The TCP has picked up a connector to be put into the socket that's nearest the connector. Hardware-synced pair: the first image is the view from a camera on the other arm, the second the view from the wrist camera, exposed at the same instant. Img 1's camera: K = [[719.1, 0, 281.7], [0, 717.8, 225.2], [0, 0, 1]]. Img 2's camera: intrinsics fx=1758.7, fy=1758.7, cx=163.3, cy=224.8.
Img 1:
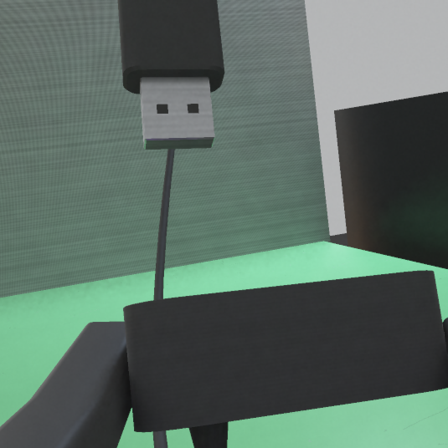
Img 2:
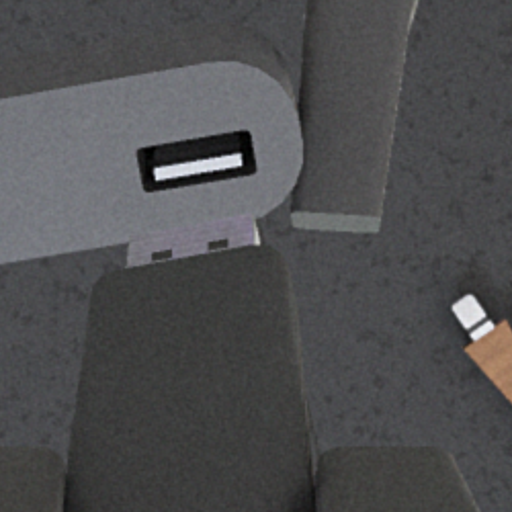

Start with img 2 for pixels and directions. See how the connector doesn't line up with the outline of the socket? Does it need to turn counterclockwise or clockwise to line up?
clockwise
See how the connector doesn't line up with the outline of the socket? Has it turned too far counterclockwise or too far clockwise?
counterclockwise
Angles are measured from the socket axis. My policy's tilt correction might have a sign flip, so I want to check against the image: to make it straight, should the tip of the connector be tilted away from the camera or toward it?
The tip should be tilted away from the camera.
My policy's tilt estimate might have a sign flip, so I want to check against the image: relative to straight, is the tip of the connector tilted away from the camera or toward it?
The tip is tilted toward the camera.
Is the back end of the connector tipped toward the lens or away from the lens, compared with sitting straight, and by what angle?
Away from the lens, 6°
